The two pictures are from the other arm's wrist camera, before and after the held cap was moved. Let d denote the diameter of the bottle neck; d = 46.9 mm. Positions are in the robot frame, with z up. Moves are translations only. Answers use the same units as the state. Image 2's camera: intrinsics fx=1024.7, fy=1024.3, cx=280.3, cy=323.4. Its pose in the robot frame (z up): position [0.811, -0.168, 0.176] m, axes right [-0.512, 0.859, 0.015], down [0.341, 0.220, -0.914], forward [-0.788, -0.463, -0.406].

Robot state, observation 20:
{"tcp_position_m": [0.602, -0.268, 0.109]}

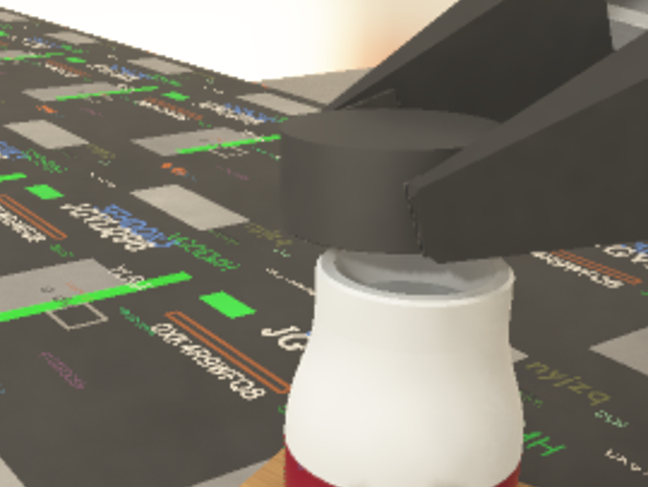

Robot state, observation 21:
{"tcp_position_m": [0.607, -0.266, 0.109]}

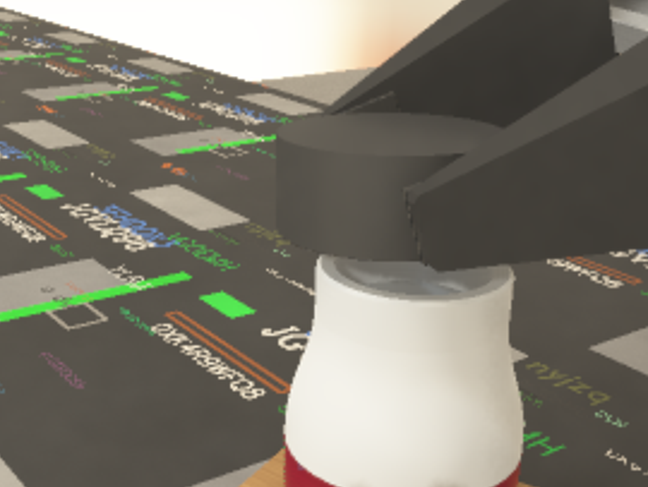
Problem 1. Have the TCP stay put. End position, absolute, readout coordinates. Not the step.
[0.607, -0.266, 0.109]

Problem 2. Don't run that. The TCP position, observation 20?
[0.602, -0.268, 0.109]
